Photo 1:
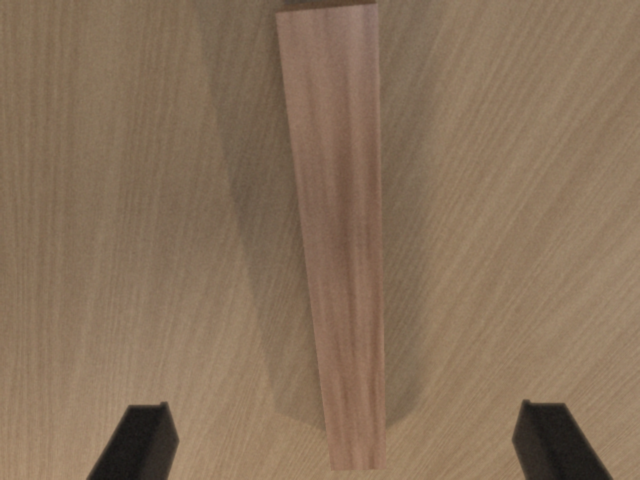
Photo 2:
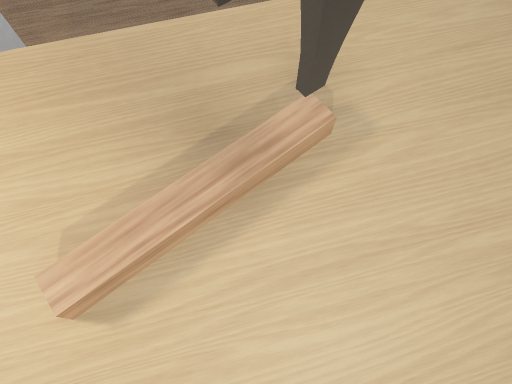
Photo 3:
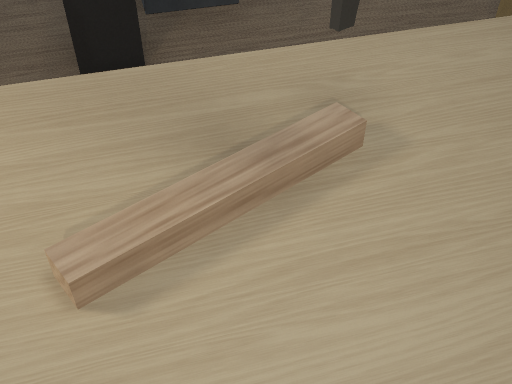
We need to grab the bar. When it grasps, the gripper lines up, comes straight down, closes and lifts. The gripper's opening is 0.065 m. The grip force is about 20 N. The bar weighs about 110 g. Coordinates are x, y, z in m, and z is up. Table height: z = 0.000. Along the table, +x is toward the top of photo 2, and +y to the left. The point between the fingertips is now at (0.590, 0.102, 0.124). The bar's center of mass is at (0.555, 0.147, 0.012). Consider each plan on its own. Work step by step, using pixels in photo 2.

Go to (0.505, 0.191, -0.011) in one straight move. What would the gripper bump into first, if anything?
Path of the gripper's tip: (264, 40) to (142, 269)
Height above the table: 0.124 m to -0.011 m
After 0.169 m, a finger hits the table at (178, 290).
Answer: The table

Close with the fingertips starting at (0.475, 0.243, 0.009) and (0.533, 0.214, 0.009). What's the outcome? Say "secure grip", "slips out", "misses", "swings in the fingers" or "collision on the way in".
Open fingertips: (49, 309) and (108, 225)
Their height above the table: 0.009 m
Way in: clear.
The fingers overlap it by 0.015 m from their tips.
They meet a corner or a slope.
That's too steep for friction to hold.
Answer: slips out
